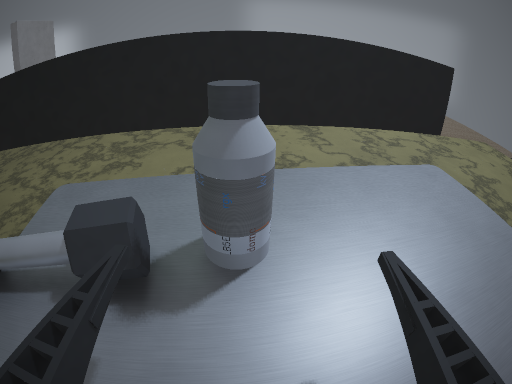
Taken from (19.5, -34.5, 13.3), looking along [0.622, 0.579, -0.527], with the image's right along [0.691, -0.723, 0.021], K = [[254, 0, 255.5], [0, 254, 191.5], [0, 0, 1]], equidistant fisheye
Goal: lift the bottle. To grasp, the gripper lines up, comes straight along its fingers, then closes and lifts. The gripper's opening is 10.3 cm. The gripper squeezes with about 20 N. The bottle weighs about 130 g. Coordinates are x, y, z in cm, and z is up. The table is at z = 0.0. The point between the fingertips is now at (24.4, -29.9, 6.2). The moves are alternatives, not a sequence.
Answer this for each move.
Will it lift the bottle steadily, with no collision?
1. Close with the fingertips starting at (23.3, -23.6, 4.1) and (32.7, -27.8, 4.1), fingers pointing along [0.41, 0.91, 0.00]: No
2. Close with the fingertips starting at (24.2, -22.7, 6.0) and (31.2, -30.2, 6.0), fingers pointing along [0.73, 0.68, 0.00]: No
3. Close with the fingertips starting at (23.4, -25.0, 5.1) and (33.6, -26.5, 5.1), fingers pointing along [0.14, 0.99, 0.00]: No
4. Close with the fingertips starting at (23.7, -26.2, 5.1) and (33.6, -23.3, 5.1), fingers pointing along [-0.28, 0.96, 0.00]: Yes
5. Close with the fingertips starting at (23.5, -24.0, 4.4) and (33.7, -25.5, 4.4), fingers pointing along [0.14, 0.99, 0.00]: Yes
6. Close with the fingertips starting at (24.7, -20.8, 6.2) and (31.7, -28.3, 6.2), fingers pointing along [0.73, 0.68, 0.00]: Yes
